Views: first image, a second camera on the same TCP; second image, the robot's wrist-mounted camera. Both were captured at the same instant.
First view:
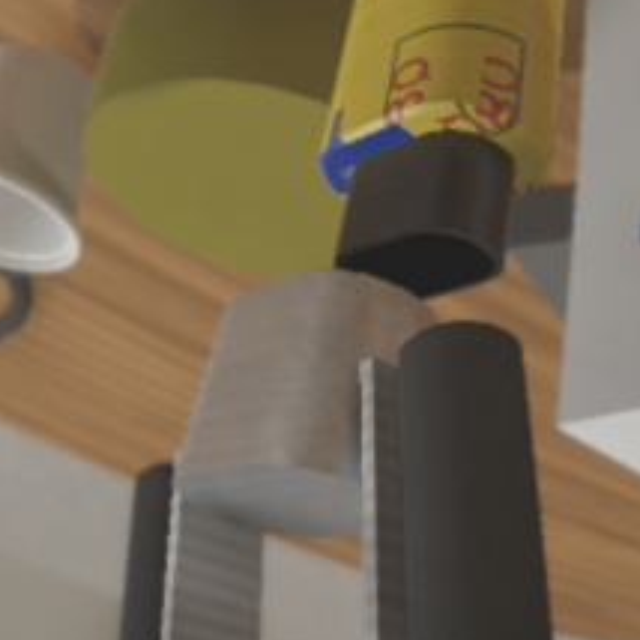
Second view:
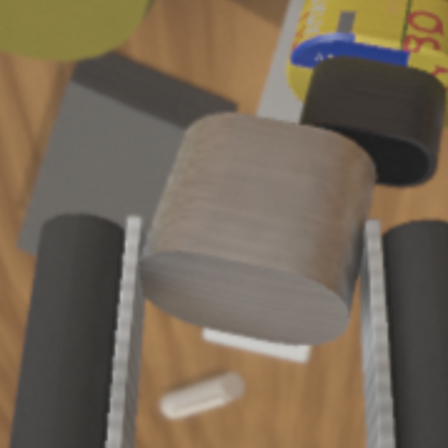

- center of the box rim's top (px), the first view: [417, 267]
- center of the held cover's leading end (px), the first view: [332, 321]
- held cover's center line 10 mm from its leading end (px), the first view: [307, 417]
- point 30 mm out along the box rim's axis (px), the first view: [359, 594]
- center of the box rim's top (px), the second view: [365, 157]
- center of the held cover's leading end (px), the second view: [279, 163]
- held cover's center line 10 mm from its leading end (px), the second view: [259, 235]
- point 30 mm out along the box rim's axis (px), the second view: [313, 396]
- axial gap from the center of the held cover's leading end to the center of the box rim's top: 3.7 mm
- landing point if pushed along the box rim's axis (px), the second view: [286, 137]
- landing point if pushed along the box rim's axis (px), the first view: [339, 286]
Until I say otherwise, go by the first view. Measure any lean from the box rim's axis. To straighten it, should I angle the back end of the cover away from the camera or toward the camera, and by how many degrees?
Away from the camera, 2 degrees
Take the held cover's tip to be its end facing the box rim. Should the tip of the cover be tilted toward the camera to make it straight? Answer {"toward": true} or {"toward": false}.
{"toward": true}
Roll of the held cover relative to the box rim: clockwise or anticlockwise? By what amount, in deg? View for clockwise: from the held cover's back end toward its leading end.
1 degree anticlockwise
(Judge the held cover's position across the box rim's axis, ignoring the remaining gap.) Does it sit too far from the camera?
Yes.
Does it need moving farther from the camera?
No.
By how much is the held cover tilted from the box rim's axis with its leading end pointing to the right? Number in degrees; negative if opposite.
2
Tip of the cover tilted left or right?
Right
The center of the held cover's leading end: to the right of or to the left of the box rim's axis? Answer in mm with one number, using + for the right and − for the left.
-6.7
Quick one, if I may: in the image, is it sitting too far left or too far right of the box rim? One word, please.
left
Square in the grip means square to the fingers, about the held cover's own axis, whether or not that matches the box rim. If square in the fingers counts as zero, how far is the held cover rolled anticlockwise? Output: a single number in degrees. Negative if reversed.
-1
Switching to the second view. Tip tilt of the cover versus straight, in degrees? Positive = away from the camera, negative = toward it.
+3°
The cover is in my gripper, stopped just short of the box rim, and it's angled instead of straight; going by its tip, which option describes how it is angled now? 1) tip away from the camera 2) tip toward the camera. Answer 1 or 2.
1
